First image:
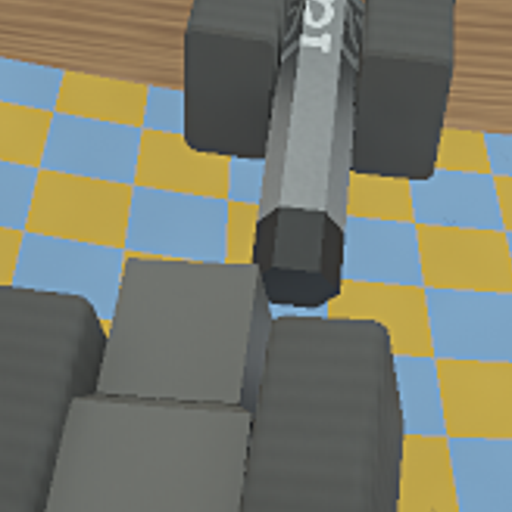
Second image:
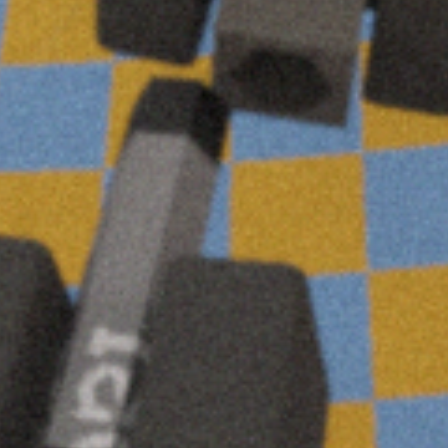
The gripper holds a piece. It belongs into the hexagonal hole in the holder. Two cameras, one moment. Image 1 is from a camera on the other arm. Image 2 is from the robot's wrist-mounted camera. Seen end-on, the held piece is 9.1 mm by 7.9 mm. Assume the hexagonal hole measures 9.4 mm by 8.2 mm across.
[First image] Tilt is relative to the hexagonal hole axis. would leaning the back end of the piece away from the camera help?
yes
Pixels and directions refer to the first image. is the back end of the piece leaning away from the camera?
no
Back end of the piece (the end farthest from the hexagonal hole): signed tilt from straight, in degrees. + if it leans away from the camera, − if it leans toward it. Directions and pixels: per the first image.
-6°
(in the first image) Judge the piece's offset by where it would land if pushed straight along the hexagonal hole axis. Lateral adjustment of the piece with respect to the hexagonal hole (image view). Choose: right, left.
Left
